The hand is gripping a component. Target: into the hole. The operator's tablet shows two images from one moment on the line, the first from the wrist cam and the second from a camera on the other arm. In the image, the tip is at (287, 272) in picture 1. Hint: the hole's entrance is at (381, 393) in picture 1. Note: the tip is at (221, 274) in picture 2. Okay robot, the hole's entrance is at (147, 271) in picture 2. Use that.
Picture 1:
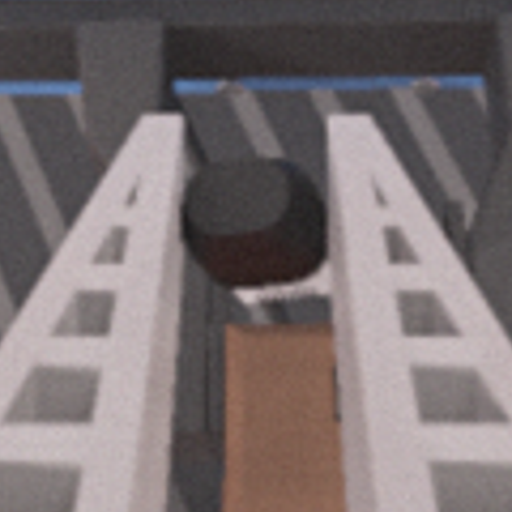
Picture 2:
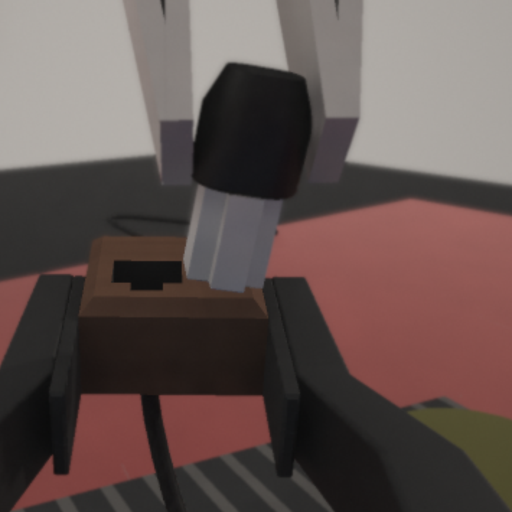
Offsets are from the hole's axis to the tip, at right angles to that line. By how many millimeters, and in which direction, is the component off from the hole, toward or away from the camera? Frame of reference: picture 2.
13 mm toward the camera
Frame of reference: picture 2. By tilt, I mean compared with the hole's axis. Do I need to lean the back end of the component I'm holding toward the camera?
Yes.
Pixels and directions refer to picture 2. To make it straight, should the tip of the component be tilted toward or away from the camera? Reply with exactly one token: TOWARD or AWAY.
AWAY
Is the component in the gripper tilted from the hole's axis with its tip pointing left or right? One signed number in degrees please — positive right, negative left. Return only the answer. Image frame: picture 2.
-9.2
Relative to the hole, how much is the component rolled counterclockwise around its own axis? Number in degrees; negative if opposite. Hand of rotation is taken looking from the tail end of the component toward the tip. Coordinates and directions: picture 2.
2.9
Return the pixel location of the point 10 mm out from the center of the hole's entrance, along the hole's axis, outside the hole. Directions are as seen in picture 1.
(385, 367)
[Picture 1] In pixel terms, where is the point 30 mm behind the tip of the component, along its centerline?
(240, 201)
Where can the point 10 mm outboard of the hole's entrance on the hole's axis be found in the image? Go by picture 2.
(147, 221)
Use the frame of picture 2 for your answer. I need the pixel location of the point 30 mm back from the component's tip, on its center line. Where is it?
(262, 85)
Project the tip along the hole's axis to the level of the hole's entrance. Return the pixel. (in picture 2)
(219, 317)
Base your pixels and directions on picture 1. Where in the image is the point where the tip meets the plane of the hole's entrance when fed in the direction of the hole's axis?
(288, 294)
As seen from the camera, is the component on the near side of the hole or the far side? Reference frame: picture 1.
far
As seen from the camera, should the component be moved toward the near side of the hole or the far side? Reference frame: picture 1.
near
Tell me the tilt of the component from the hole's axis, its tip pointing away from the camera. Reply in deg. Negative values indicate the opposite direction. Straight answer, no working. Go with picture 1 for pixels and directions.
7.6
